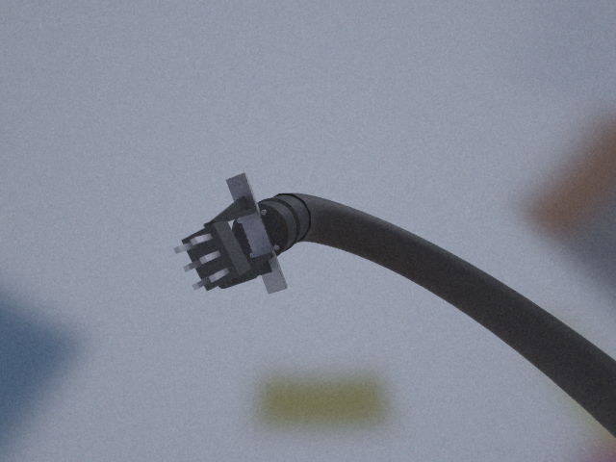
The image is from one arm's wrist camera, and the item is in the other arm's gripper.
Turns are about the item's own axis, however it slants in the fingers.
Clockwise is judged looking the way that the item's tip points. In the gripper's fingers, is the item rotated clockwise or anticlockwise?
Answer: Clockwise
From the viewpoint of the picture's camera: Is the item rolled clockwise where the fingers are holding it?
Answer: No
